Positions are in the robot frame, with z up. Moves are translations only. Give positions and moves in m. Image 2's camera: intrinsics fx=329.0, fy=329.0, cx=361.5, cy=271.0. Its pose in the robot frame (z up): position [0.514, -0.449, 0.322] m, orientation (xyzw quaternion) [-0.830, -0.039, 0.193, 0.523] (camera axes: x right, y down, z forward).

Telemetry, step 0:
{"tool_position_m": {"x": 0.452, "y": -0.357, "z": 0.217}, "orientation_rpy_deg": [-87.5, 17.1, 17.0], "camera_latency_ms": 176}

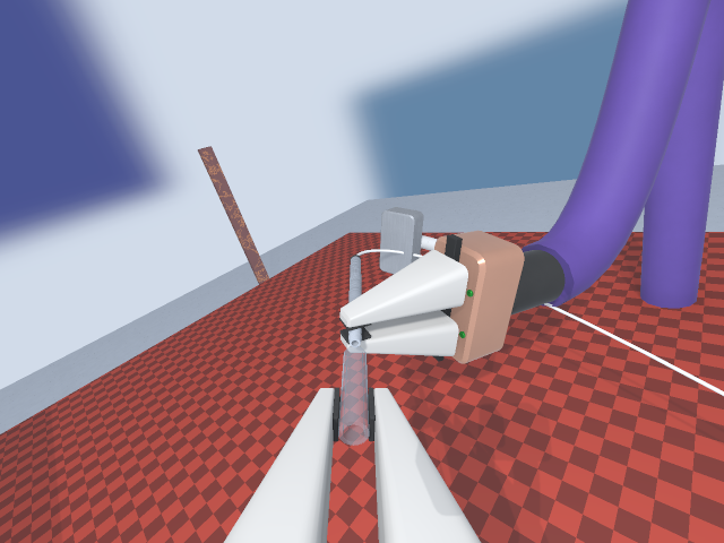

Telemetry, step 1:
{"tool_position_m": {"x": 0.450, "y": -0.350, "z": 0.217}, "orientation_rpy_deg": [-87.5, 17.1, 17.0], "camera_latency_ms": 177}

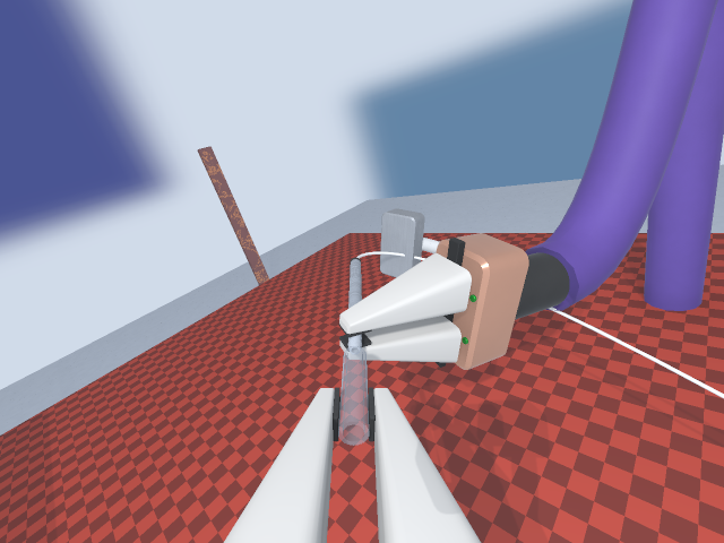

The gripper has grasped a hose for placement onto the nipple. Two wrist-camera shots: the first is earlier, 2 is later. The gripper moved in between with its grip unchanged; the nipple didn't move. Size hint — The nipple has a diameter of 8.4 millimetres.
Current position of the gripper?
{"x": 0.450, "y": -0.350, "z": 0.217}
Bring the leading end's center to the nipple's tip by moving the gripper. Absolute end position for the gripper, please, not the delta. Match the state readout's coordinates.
{"x": 0.446, "y": -0.340, "z": 0.213}
